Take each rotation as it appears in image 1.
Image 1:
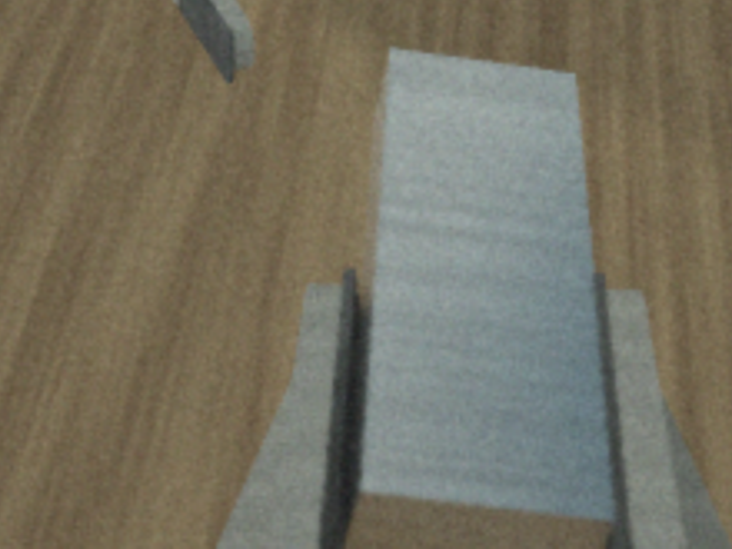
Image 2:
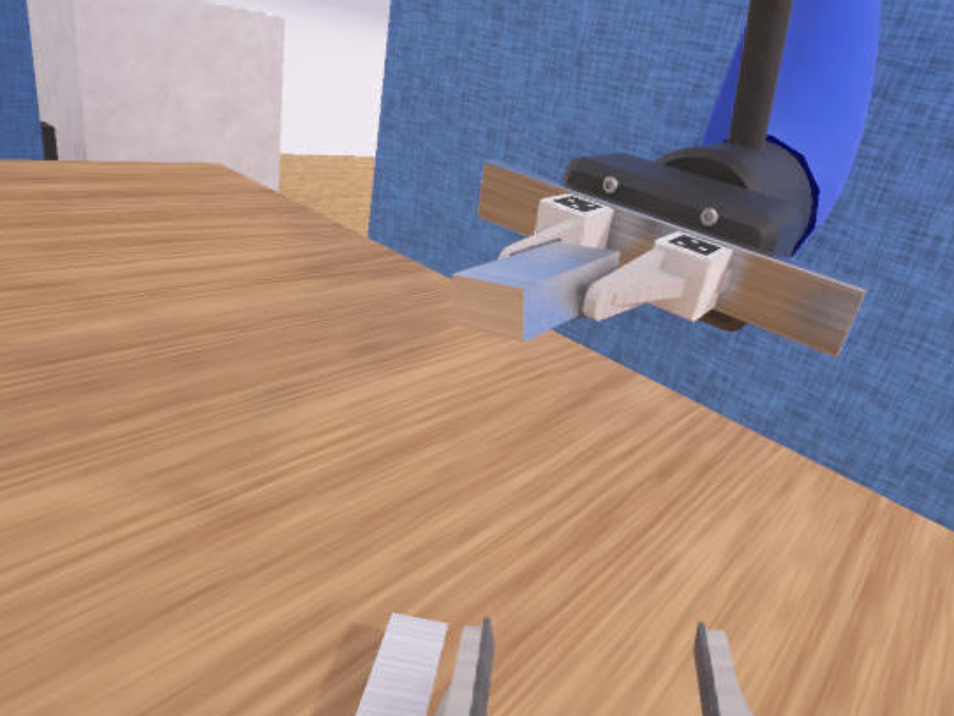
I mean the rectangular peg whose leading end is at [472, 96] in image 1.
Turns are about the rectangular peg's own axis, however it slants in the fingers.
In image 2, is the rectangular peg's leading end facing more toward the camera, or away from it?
toward
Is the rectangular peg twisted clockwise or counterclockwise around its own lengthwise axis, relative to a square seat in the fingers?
clockwise
